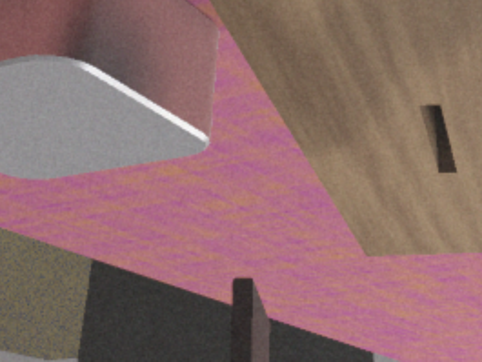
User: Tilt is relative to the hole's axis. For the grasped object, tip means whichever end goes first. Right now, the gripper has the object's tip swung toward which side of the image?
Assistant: Left
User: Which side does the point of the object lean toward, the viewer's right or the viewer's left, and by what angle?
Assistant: The viewer's left, 1.9°
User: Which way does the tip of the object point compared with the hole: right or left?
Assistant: Left
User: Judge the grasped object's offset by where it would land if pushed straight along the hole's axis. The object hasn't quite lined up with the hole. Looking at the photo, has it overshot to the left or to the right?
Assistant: It has overshot to the left.
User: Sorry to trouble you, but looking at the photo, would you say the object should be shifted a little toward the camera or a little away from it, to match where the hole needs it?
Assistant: away
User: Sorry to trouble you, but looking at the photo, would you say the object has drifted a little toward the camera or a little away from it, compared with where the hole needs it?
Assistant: toward
